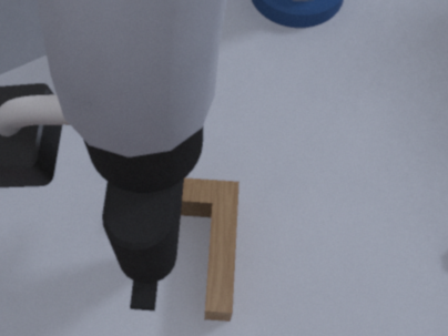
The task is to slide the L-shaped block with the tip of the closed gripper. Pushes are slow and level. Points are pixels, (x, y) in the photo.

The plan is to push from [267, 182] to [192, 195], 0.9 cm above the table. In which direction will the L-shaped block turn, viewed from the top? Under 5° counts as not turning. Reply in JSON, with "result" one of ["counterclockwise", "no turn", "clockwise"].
{"result": "counterclockwise"}
